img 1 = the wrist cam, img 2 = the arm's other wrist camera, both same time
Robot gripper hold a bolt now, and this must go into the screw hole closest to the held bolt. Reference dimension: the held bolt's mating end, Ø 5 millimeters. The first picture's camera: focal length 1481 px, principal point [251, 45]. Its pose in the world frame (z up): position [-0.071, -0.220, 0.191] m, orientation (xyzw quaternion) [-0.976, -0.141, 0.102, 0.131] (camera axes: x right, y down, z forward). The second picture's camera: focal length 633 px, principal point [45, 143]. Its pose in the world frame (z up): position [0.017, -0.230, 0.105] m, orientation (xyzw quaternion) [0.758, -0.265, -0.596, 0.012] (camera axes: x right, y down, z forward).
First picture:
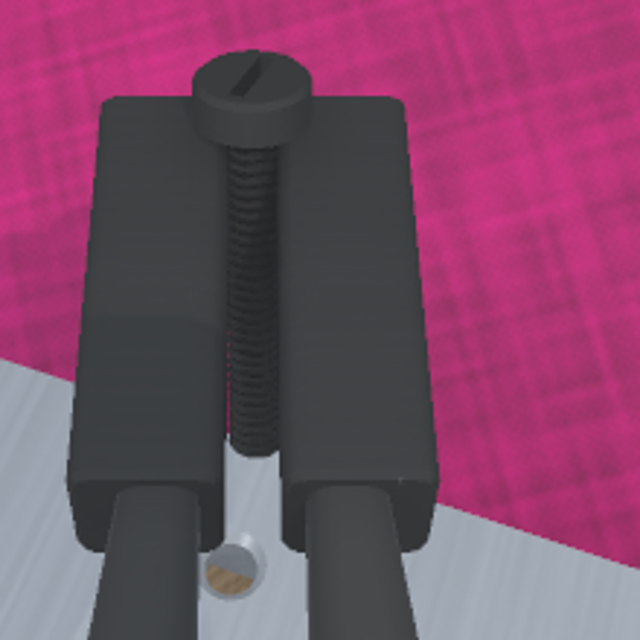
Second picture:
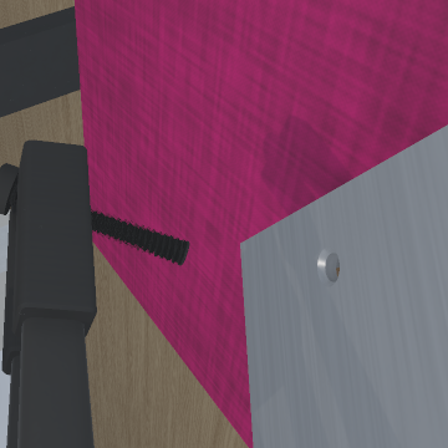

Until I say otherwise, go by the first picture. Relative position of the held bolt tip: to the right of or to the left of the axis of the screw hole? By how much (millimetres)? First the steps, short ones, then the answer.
Tip at [256, 441], screw hole at [230, 564]
Gap along the axis ≈ 30.1 mm
Pushed straight in, it lands at [255, 584]
Its miss has a component of 24.9 px to the right
Scale that way ≈ 9.54 px/mm
Offset = 24.9 / 9.54 = 2.6 mm
So: 2.6 mm right
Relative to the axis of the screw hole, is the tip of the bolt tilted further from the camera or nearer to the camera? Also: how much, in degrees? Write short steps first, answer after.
If it were straight, the bolt would be seen about 29° from end-on
It's seen about 47° from end-on
Its tail end leans 47 - 29 = 18° further from the camera, so its tip points nearer to the camera
So: 18 degrees nearer
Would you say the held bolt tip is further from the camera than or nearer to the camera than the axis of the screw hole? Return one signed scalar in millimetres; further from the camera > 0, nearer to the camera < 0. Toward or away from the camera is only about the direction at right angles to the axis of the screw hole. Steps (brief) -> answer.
The first picture: tip at [256, 441], screw hole at [230, 564]
The second picture: tip at [185, 253], screw hole at [328, 266]
Let g be the gap along the axis, d the offset away from the first picture's camera, and s the offset to the right in the first picture
s ≈ 2.6 mm
In the first picture it looks 10.4 mm out along the axis: 0.41 g + 0.91 d - 0.02 s = 10.4
In the second picture it looks 24.0 mm out along the axis: 0.86 g + 0.3 d - 0.42 s = 24.0
Solving: g = 29.9 mm, d = -2.0 mm
So: -2.0
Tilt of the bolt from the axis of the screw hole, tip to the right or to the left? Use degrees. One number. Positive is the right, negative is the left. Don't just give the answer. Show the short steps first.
Tip at [256, 441]
30 mm back along its center line: [253, 158]
If it were straight, that would be at [257, 242]
The difference has a component of 2.4 px to the left
At about 12.89 px/mm, that's 2.4 / 12.89 = 0.2 mm
Its tail end leans asin(0.2 / 30) = 0° that way
So: 0
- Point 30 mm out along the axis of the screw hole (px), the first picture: [227, 420]
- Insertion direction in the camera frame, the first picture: [0.00, 0.69, 0.72]
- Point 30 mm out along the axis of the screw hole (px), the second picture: [179, 252]
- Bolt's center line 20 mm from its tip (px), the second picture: [82, 216]
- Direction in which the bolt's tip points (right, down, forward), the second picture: [0.94, 0.33, -0.11]
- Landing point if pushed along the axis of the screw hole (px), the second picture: [338, 268]
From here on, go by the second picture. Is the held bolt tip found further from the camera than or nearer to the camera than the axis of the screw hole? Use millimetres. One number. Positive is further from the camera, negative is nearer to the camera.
-3.4
